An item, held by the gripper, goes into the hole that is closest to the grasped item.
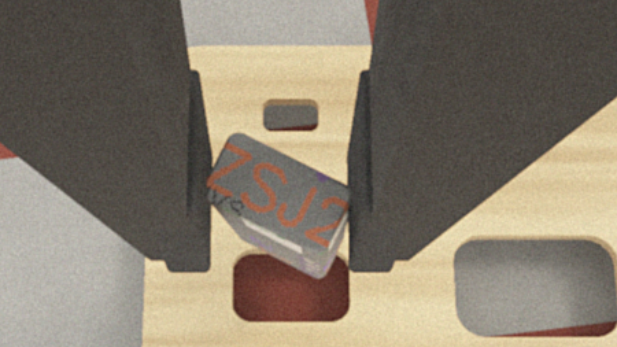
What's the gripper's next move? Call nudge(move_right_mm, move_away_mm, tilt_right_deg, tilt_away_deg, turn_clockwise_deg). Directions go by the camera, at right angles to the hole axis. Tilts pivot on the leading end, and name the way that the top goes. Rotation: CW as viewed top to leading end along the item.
nudge(0.4, -6.5, 2, 14, -27)
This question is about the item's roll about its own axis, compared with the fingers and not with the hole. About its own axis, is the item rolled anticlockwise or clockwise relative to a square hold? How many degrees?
27° clockwise
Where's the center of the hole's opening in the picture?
x=291, y=285
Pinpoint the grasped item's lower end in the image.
x=290, y=235
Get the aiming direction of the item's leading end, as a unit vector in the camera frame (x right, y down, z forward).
[0.04, 0.03, 1.00]
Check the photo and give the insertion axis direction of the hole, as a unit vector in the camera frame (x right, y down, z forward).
[0.00, 0.27, 0.96]
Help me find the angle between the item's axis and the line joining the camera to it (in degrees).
6
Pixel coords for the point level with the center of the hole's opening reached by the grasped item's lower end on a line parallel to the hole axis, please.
x=290, y=254
